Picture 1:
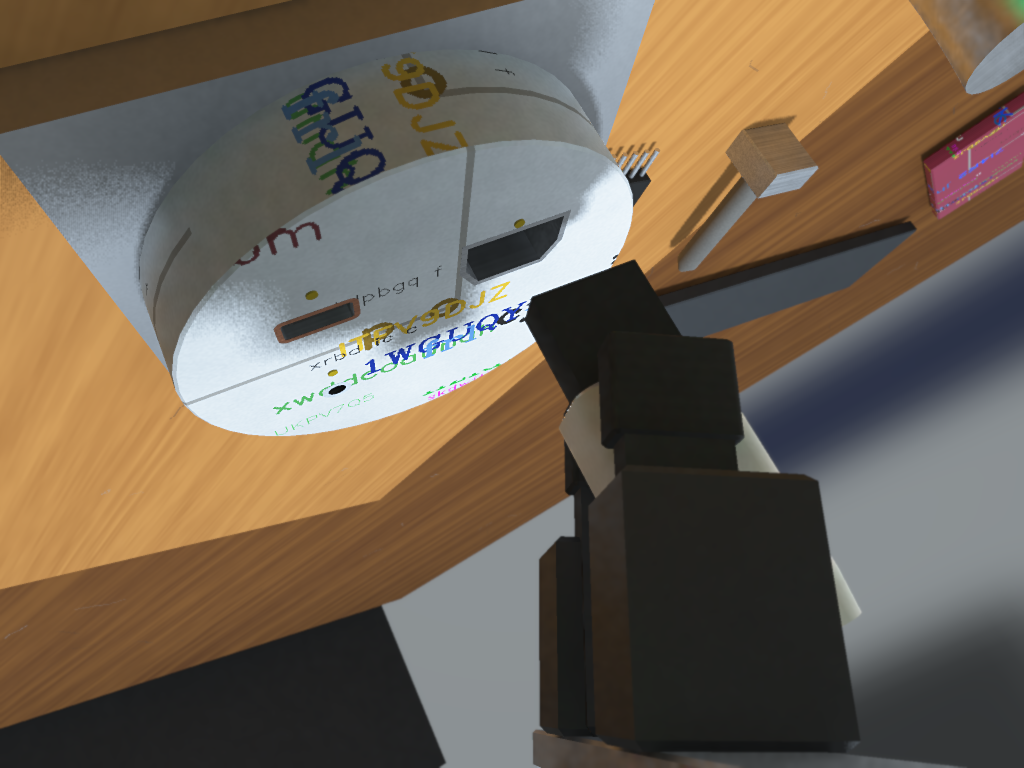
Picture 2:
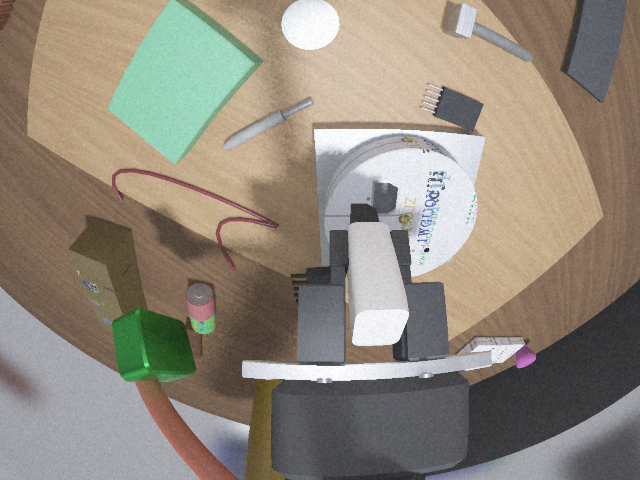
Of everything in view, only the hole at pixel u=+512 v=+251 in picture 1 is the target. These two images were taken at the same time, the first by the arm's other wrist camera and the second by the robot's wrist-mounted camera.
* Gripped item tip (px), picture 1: [575, 296]
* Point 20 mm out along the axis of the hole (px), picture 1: [563, 342]
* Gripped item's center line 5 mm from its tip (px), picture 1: [590, 322]
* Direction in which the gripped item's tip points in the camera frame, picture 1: [-0.44, -0.85, 0.30]
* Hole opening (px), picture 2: [385, 198]
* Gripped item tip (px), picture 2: [362, 219]
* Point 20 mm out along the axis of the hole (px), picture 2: [392, 220]
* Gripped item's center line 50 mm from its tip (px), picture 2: [376, 308]
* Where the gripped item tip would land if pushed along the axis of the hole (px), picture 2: [358, 198]
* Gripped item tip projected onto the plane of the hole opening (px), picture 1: [522, 204]
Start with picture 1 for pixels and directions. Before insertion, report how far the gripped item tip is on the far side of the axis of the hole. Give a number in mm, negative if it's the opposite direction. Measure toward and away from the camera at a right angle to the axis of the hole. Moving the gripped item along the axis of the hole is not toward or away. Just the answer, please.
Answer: -13.0
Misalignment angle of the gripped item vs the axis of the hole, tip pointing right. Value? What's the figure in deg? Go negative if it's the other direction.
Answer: 0.0
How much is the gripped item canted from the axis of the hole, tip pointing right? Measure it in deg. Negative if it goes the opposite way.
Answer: 0.0
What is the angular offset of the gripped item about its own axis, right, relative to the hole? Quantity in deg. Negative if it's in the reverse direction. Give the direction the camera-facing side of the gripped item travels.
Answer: +1.3
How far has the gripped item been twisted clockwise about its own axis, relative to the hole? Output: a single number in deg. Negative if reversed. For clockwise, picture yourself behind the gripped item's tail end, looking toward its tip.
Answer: +1.3
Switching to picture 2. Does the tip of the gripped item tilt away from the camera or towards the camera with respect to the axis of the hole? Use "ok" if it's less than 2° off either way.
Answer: ok
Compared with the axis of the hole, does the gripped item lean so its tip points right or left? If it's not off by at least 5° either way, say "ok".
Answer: ok
